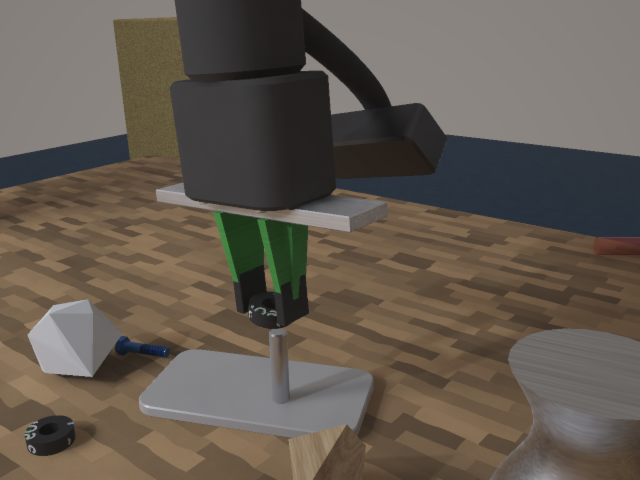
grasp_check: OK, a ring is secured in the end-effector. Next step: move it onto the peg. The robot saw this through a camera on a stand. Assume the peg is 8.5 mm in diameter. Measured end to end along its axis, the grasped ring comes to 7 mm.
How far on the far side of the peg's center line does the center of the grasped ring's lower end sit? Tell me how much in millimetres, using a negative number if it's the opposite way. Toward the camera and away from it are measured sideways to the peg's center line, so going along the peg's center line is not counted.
-3

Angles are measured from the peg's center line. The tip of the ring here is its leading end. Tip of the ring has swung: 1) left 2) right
1

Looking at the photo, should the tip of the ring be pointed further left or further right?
It should be pointed further right.

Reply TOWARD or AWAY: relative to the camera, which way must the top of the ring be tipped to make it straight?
AWAY

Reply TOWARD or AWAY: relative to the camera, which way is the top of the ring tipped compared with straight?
TOWARD

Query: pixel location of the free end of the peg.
[278, 331]

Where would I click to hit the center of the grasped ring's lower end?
[271, 316]

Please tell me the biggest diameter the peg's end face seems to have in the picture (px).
15 px

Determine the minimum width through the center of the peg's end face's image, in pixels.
7 px

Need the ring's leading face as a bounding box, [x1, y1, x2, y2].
[248, 304, 293, 329]

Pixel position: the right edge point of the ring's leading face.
[293, 317]

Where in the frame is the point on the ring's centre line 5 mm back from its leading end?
[271, 307]

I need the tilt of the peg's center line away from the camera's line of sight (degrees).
62°

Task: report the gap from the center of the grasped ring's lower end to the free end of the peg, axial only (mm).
9 mm

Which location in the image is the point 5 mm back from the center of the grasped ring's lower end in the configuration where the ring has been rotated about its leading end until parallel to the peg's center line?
[270, 306]

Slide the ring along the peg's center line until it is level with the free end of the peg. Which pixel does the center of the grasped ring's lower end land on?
[271, 334]

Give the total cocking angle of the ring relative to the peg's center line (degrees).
9°
